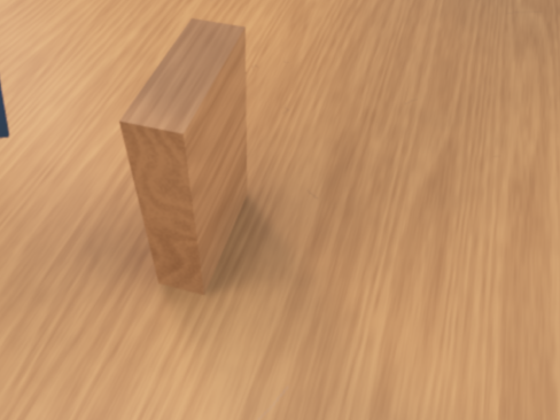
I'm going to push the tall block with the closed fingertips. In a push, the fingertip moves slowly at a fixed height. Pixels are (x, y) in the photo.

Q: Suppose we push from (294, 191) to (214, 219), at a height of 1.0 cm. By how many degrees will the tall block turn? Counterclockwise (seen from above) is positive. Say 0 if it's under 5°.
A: 18
